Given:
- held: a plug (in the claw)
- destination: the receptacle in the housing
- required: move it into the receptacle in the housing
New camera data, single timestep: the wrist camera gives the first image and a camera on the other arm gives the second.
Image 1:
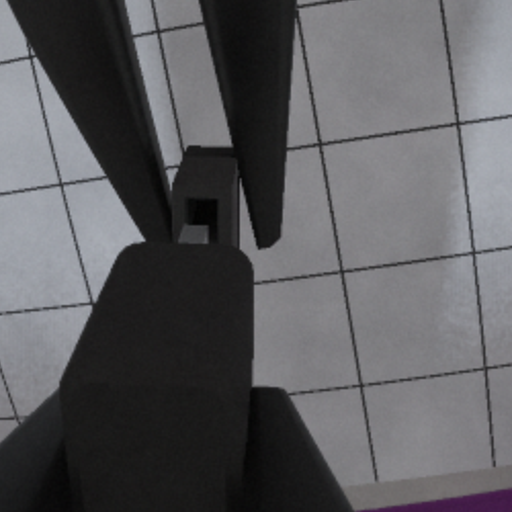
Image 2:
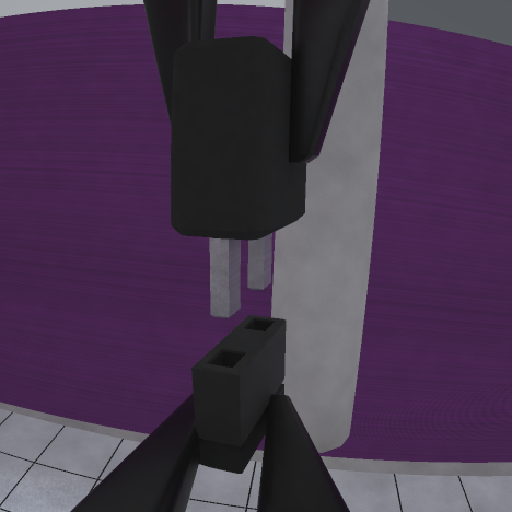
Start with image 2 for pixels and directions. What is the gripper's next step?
It's lined up and straight, so slide it straight in.
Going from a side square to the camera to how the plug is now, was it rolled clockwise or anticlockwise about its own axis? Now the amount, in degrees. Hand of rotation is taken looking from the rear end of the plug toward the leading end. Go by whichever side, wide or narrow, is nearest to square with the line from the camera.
Clockwise, 20 degrees
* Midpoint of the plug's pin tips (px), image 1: (197, 302)
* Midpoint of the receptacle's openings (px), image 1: (202, 278)
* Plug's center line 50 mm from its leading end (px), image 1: (158, 485)
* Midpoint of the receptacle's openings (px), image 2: (244, 339)
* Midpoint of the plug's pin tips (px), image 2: (244, 299)
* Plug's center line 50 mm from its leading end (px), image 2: (248, 74)
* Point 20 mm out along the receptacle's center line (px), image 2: (244, 255)
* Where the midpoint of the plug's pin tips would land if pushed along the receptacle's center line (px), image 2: (244, 339)
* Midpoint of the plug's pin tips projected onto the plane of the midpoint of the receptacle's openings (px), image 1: (202, 278)
